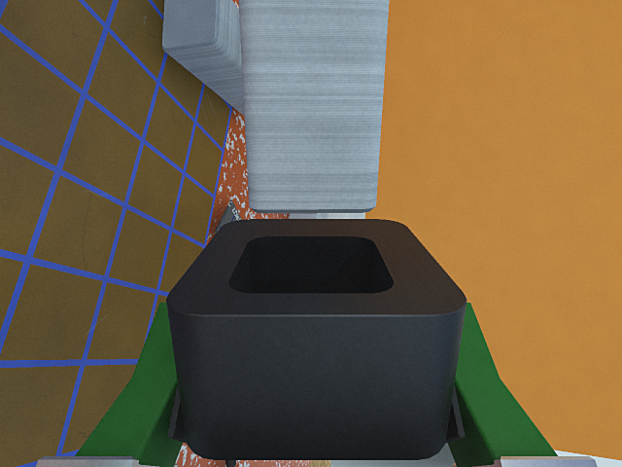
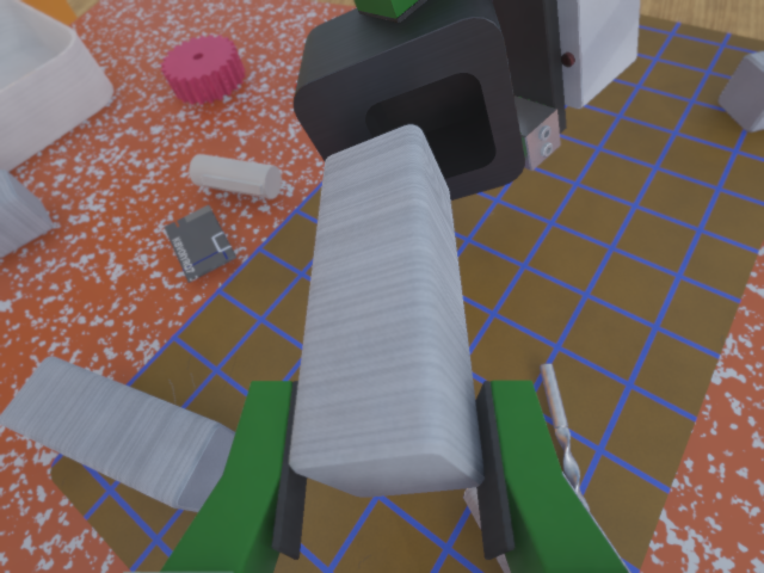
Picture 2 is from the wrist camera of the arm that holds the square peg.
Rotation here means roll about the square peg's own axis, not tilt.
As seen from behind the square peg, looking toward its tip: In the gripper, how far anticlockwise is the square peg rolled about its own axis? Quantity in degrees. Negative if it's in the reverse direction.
25

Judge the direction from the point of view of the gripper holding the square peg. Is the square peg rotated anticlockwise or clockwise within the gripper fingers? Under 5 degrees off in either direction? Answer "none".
Anticlockwise
